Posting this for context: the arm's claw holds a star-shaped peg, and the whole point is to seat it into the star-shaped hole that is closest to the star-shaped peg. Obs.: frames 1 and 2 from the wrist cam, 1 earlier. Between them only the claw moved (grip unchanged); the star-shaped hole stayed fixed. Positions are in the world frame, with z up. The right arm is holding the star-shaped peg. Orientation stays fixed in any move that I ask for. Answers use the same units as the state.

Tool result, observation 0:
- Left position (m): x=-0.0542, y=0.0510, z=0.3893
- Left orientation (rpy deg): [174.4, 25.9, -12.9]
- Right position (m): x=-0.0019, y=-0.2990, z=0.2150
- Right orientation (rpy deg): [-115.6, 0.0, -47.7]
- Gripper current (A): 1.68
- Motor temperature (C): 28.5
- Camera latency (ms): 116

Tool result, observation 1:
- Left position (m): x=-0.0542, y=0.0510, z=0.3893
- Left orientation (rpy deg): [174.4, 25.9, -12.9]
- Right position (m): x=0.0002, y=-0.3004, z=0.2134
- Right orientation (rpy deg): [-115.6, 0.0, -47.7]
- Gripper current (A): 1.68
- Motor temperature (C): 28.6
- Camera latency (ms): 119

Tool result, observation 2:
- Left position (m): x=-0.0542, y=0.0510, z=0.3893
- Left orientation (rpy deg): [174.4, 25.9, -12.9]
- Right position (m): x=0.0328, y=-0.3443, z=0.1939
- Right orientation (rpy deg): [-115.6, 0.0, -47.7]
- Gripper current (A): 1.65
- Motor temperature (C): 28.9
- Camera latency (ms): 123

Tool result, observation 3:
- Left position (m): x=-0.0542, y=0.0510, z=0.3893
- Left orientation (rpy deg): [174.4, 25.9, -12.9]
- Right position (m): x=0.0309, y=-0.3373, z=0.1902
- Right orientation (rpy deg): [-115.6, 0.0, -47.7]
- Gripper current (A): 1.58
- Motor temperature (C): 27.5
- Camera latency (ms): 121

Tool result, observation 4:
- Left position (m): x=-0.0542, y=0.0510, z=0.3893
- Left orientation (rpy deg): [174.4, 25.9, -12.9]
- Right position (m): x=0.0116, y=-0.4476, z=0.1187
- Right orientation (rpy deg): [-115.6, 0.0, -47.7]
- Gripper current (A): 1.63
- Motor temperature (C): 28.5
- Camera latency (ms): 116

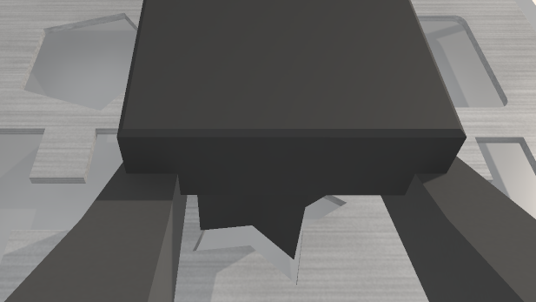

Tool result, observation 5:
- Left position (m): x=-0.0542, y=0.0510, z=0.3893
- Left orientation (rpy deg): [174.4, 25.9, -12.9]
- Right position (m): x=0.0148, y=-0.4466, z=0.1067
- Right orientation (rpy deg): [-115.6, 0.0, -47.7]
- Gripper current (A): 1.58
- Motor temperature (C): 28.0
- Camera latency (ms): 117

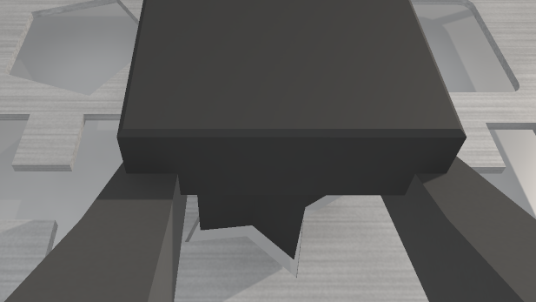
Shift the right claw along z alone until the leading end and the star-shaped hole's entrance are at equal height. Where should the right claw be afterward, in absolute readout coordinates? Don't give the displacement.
x=0.0148, y=-0.4466, z=0.1044
